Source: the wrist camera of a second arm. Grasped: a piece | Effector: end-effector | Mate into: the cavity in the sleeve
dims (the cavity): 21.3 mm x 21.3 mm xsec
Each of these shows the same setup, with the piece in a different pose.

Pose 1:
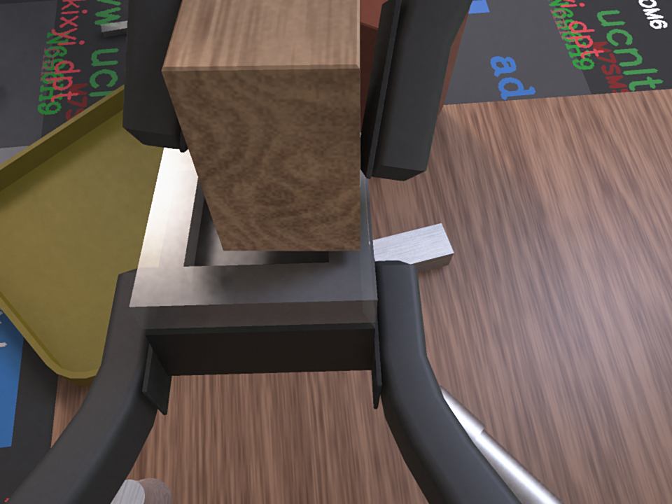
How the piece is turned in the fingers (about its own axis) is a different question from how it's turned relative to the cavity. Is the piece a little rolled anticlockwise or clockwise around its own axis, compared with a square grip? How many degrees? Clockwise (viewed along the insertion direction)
Anticlockwise, 1 degree
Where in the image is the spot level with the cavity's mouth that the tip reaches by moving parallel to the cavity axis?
(296,208)

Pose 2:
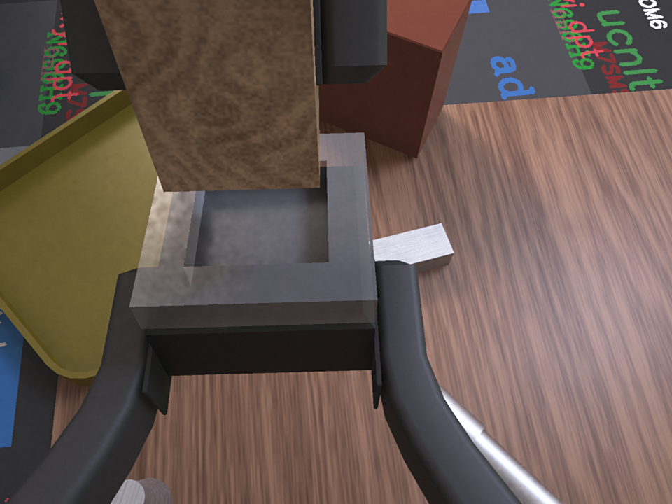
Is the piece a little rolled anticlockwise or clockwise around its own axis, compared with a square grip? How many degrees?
0 degrees
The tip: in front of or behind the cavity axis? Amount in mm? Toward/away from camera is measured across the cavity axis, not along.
0.0 mm
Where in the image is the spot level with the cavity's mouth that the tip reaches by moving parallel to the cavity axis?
(260,209)
